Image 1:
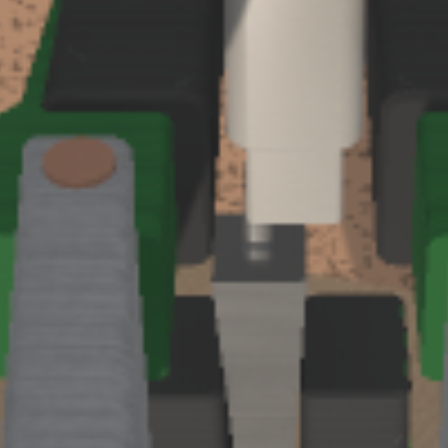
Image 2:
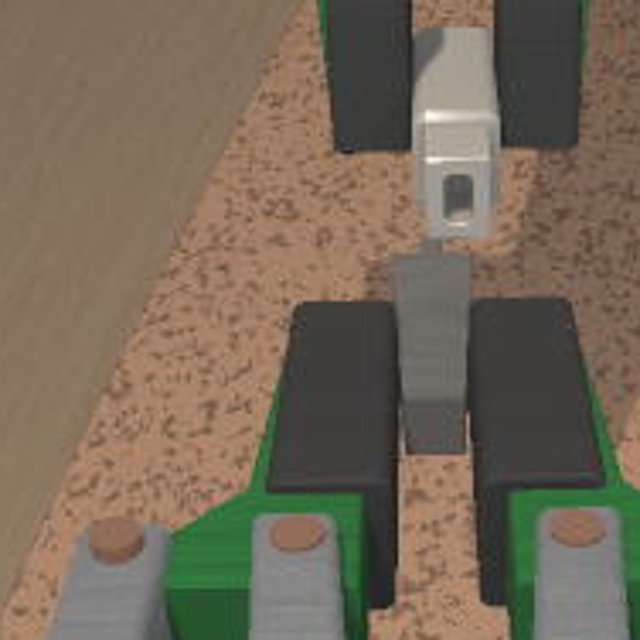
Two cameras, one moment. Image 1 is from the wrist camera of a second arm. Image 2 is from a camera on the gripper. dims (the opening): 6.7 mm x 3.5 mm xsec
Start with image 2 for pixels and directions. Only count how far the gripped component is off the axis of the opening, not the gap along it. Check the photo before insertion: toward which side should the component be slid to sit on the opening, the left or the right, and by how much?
The right, 3.5 mm
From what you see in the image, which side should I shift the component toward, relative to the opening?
The right
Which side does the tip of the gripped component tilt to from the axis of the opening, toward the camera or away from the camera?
away
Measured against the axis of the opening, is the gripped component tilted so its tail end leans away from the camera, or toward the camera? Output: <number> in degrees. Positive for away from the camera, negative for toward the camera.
-3
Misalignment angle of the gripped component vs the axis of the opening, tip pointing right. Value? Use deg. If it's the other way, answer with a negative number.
0
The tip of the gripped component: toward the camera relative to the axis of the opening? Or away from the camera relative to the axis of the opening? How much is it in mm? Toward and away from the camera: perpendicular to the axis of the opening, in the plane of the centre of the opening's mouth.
5.5 mm away
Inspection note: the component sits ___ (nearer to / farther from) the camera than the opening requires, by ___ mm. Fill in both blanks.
Farther from, 5.5 mm
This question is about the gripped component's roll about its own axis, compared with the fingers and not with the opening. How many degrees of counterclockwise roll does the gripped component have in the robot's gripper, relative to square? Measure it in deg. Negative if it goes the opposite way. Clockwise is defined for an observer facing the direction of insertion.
0
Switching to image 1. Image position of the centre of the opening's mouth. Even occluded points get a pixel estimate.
x=294, y=182
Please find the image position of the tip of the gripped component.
x=257, y=177
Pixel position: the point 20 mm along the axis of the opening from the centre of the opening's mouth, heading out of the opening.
x=294, y=330
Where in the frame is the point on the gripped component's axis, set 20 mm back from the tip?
x=261, y=328
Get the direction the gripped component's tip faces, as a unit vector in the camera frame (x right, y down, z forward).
[-0.01, -0.84, -0.54]
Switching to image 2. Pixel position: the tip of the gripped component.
x=431, y=257
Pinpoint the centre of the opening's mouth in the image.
x=458, y=200
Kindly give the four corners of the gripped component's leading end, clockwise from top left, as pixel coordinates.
x=420, y=236, x=442, y=235, x=442, y=278, x=421, y=278
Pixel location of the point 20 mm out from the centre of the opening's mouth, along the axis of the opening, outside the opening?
x=461, y=284
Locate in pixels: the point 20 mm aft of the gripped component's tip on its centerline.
x=433, y=339
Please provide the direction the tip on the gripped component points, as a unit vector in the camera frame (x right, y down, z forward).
[-0.02, -0.55, 0.84]
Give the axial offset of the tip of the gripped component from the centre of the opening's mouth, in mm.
4.5
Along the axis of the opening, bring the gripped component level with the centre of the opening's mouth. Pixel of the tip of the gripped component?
x=431, y=239
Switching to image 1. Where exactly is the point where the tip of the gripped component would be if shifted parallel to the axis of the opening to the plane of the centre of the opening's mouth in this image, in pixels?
x=256, y=142
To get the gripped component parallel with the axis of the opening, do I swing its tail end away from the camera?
yes
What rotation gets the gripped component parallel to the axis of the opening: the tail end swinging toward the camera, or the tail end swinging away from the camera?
away
